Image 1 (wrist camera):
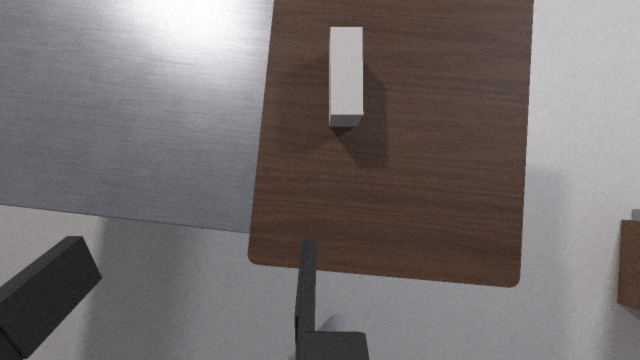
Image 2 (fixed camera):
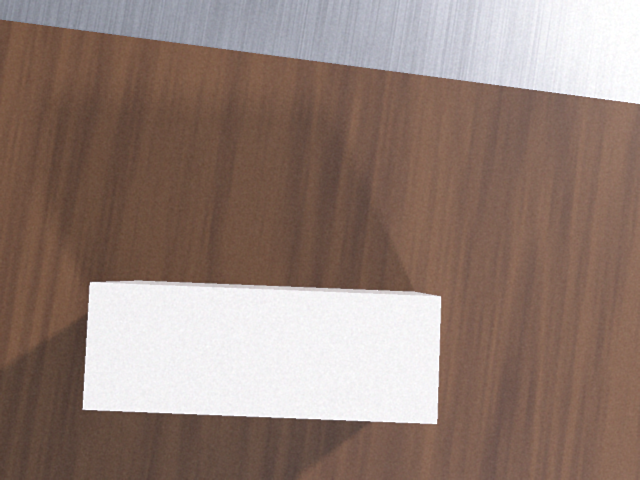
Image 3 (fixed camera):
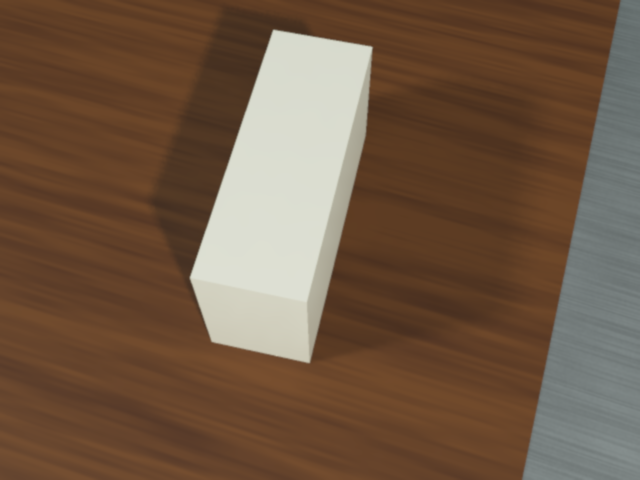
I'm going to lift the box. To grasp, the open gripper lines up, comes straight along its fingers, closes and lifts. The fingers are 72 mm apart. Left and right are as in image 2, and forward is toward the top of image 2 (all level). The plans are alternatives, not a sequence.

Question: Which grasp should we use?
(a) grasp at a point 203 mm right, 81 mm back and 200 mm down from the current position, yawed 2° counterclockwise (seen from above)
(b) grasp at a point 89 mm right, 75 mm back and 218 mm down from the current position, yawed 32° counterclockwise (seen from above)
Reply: (a)

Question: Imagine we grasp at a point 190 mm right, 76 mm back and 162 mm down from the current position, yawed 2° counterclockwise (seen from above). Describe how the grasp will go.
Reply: The fingers miss it, and close on air.

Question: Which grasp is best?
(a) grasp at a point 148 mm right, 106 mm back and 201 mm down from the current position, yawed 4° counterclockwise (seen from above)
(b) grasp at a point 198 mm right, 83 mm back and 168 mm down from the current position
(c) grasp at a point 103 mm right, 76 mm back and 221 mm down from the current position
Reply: (c)

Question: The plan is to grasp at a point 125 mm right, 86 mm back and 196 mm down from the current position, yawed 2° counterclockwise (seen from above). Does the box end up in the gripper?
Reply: Yes

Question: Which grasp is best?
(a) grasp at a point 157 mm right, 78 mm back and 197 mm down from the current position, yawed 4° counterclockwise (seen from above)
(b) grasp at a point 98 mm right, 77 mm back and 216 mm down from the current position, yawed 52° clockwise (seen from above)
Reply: (a)

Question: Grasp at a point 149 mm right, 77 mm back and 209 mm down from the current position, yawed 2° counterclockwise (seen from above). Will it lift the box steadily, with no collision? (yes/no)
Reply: yes

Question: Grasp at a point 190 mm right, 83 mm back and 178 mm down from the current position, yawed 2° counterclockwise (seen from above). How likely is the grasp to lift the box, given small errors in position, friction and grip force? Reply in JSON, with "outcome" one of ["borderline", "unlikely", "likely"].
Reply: {"outcome": "borderline"}

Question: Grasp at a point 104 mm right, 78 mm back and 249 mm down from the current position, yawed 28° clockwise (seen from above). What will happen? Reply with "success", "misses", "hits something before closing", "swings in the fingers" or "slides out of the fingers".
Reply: hits something before closing

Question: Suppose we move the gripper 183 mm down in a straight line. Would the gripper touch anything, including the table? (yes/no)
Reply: no
